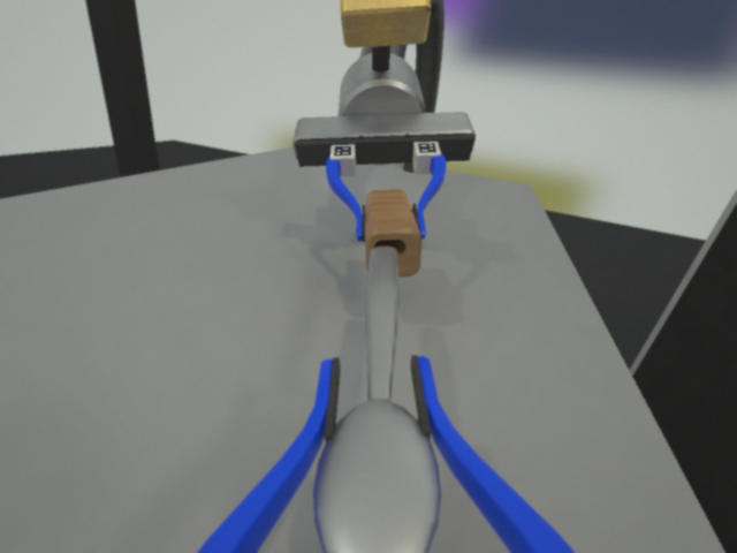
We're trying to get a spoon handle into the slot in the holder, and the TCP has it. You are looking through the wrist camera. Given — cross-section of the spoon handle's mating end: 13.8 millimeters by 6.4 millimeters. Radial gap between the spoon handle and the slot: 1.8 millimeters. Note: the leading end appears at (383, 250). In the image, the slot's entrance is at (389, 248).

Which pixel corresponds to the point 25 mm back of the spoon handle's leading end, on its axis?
(383, 274)
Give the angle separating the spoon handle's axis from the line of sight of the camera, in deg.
26
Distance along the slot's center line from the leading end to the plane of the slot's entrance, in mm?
8.8 mm
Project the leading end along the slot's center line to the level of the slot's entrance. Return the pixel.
(383, 242)
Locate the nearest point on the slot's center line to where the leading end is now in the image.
(391, 255)
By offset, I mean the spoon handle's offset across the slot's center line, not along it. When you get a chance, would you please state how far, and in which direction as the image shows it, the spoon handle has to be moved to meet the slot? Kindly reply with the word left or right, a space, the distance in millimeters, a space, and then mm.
right 3.3 mm
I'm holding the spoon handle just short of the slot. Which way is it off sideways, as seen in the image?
Left.
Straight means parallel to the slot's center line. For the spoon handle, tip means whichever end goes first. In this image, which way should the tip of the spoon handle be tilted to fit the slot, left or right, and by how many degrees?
Left, 3 degrees
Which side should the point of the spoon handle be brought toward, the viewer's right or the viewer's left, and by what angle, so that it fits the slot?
The viewer's left, 3°
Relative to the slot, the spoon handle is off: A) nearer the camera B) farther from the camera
A
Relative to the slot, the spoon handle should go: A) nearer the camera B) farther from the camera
B
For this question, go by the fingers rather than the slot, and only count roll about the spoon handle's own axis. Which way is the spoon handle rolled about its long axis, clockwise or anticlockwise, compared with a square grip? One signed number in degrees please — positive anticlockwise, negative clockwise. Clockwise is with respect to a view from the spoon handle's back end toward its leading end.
1
